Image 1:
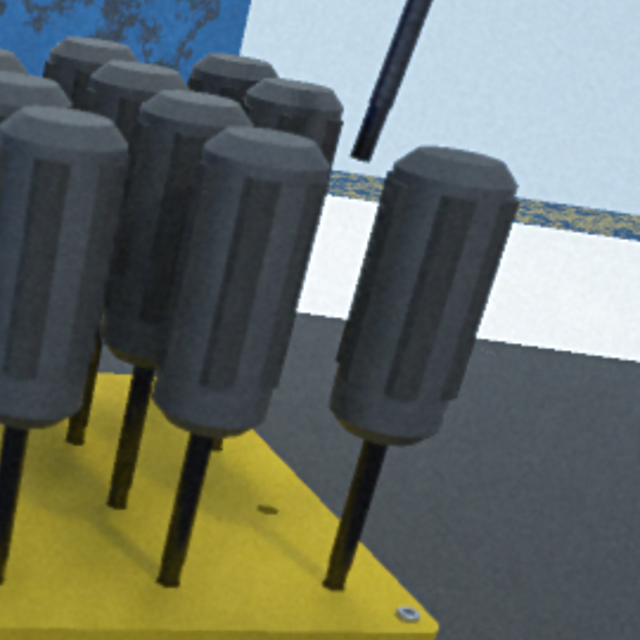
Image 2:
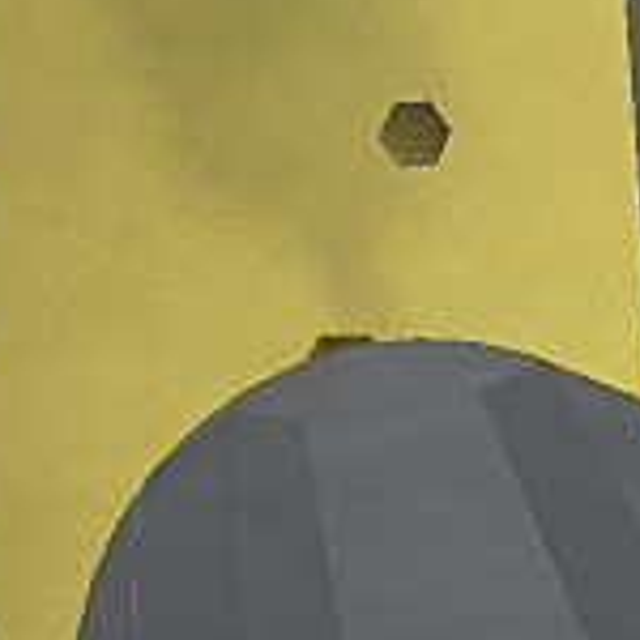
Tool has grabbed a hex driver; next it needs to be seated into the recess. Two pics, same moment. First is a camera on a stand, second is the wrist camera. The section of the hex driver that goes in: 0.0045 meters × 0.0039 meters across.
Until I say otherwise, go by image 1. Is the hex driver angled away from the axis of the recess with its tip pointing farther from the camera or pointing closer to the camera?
Closer

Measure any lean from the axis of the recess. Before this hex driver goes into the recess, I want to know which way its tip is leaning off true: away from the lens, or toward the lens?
Toward the lens

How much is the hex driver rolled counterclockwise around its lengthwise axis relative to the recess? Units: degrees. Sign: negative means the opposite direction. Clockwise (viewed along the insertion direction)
-4

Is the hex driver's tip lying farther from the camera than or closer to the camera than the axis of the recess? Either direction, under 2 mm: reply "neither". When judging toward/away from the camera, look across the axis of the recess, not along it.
neither

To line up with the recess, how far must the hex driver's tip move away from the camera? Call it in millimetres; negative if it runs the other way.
0.0
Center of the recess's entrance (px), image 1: (267, 510)
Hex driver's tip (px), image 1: (359, 160)
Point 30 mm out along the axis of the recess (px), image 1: (301, 378)
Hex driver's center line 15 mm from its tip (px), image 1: (390, 78)
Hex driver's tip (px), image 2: (344, 378)
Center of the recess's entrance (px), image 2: (414, 134)
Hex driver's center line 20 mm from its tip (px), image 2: (374, 497)
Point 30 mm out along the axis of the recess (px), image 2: (393, 207)
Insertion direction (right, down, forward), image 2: [0.00, 0.00, 1.00]
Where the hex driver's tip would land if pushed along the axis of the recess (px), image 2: (415, 135)
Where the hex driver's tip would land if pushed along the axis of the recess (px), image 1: (267, 510)
